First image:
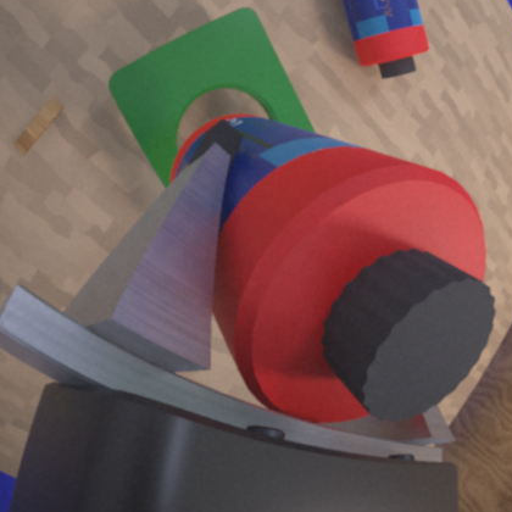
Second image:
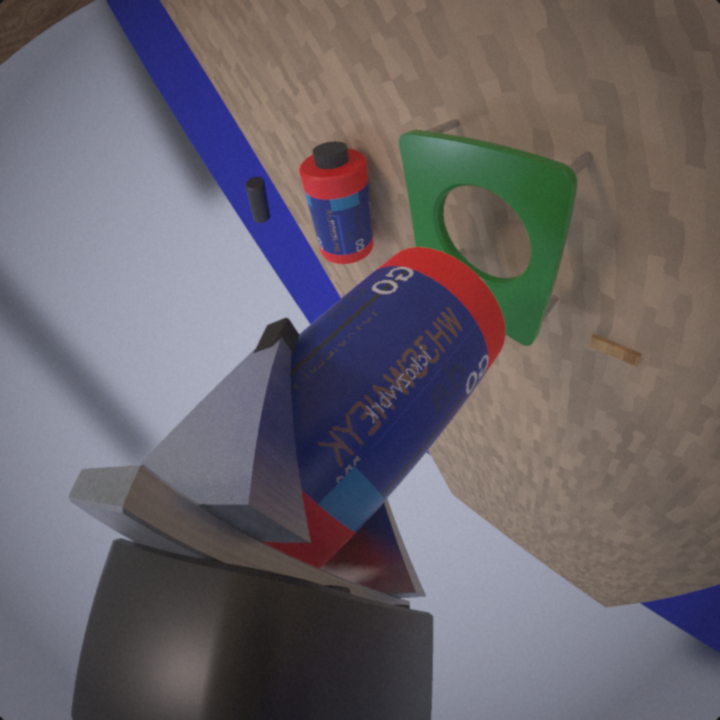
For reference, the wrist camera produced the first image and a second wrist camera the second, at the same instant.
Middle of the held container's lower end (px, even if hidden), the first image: (237, 182)
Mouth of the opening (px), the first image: (229, 140)
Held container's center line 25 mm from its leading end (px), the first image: (257, 201)
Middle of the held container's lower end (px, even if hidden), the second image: (443, 308)
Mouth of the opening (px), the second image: (479, 238)
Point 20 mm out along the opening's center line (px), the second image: (456, 258)
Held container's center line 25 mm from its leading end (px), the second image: (402, 351)
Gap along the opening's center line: 52.6 mm
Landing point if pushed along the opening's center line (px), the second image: (512, 242)
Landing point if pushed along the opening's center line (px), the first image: (207, 169)

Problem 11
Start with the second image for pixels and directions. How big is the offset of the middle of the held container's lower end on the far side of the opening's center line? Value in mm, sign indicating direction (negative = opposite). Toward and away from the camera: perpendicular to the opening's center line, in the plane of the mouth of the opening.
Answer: -15.2

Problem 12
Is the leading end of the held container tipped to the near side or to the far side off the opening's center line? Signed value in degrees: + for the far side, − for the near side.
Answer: 7.0

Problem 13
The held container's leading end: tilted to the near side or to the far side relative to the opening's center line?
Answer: Far side

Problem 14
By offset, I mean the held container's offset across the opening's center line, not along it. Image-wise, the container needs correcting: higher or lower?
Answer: Higher

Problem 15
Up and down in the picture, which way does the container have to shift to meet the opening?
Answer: Up
